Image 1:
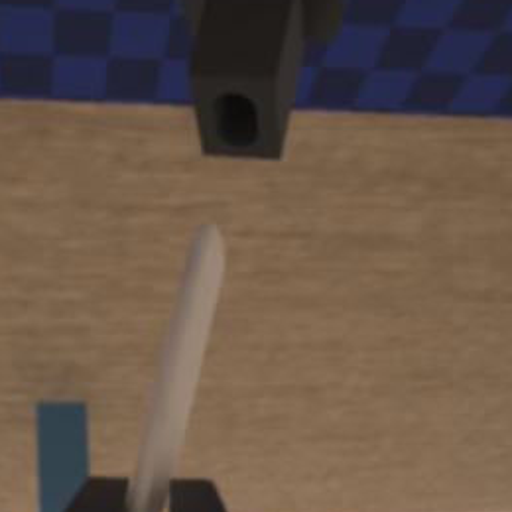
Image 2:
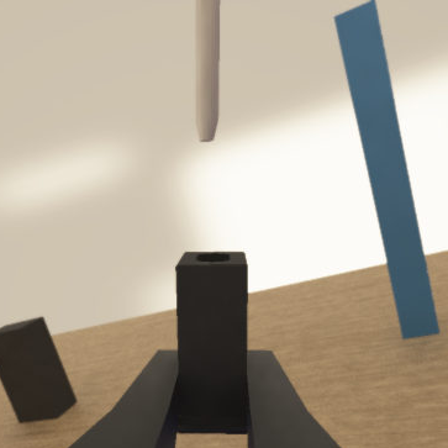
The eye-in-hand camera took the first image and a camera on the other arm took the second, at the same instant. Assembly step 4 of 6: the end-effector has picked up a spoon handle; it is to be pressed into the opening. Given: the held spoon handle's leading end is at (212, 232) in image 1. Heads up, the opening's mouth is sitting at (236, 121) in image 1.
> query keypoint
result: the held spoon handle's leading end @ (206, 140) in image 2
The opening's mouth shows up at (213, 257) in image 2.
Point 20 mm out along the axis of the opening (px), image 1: (214, 215)
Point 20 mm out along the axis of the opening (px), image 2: (212, 168)
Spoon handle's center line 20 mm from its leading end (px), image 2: (207, 37)
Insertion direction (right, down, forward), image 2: [0.01, 0.96, 0.28]
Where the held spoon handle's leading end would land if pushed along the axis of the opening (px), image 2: (207, 259)
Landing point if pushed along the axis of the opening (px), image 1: (240, 108)
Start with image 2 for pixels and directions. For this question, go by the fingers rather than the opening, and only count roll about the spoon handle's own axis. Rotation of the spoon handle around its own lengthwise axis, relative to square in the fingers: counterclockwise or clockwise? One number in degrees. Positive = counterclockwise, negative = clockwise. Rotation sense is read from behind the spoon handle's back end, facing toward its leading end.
22
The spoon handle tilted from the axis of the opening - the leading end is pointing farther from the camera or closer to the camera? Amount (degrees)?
0 deg
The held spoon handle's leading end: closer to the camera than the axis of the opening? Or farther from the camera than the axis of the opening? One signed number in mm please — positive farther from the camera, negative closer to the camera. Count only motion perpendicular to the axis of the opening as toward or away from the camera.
-3.4
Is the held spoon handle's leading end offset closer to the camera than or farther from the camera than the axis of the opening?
Closer
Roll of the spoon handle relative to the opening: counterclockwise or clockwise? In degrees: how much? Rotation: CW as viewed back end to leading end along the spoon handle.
Counterclockwise, 12 deg
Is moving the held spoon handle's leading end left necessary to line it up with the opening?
No
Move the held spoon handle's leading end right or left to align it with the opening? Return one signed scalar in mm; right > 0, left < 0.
1.3
